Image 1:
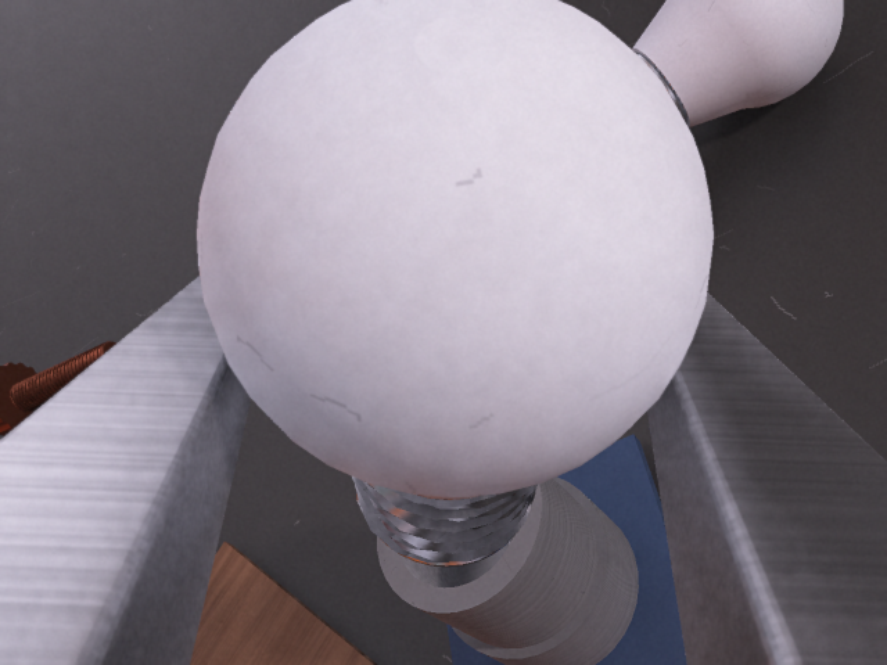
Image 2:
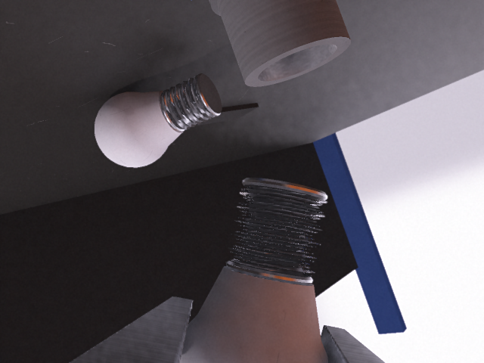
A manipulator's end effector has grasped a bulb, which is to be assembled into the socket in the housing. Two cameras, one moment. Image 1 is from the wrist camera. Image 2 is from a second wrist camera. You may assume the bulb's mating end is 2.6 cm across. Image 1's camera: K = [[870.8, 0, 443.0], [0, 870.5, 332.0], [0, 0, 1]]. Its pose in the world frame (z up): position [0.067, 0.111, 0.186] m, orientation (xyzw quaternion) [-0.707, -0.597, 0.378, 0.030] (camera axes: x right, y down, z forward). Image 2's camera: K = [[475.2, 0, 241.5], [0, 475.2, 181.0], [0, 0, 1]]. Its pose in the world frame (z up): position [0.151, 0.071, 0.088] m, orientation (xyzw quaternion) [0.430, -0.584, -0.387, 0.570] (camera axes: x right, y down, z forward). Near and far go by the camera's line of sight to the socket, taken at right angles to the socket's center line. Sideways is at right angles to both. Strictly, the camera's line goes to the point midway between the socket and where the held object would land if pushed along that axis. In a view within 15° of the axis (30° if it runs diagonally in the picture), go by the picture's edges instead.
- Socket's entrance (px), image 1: [455, 517]
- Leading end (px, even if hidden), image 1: [445, 483]
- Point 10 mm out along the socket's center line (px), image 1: [428, 498]
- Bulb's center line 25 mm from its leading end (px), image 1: [448, 400]
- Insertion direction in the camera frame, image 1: [0.50, 0.49, 0.71]
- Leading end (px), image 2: [285, 186]
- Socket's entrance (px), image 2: [297, 63]
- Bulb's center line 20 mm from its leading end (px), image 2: [272, 254]
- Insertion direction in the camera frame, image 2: [-0.33, -0.94, 0.05]
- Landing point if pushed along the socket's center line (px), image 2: [243, 71]
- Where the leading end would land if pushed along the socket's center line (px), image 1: [549, 560]
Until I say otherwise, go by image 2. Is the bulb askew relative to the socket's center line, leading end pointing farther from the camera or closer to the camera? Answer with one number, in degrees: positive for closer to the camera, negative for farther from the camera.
-8
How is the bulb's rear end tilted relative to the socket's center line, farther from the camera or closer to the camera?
Closer
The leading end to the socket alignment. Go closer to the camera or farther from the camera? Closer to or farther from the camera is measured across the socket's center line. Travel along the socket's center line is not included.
Farther
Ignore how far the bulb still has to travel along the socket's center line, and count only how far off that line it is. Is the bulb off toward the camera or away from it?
toward
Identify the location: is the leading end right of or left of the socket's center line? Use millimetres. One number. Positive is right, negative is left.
-16.1
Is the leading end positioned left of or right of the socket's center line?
Left
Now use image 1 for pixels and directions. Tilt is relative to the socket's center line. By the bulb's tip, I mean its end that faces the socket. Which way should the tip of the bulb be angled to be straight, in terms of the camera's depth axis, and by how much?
Toward the camera, 25°
